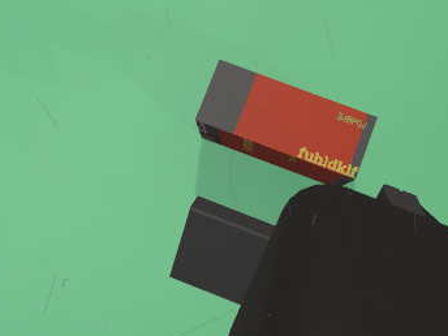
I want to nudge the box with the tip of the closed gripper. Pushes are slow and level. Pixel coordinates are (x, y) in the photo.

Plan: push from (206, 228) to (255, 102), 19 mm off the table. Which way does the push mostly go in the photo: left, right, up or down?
up

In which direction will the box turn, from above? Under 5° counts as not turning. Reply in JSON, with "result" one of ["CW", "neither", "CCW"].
{"result": "CW"}
